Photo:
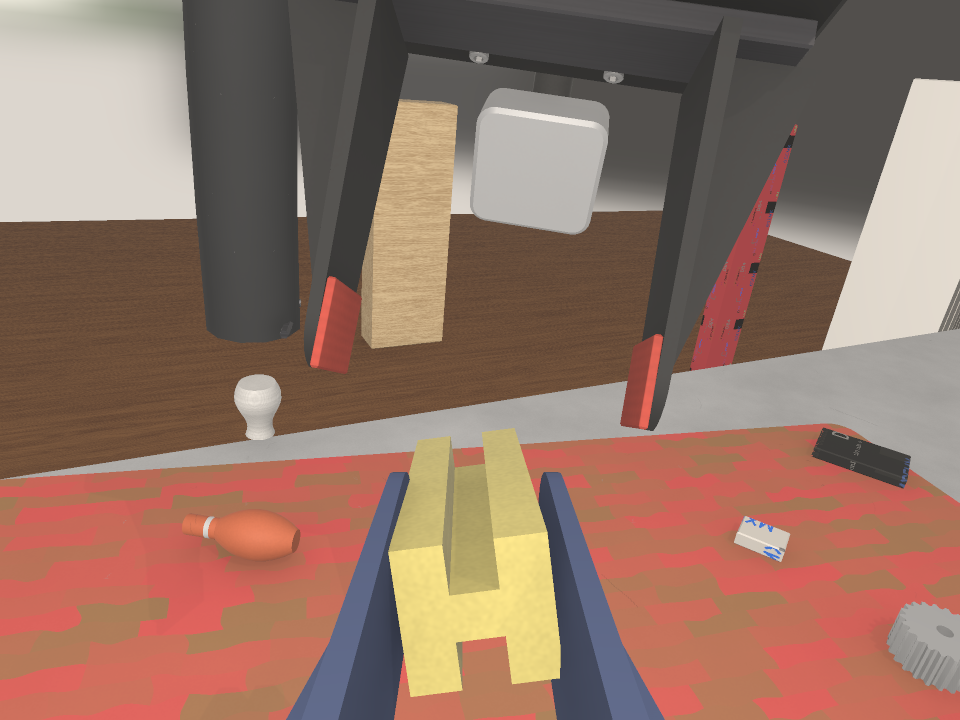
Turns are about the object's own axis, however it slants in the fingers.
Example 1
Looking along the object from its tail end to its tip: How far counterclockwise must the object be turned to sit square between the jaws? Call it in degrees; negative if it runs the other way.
-7.1
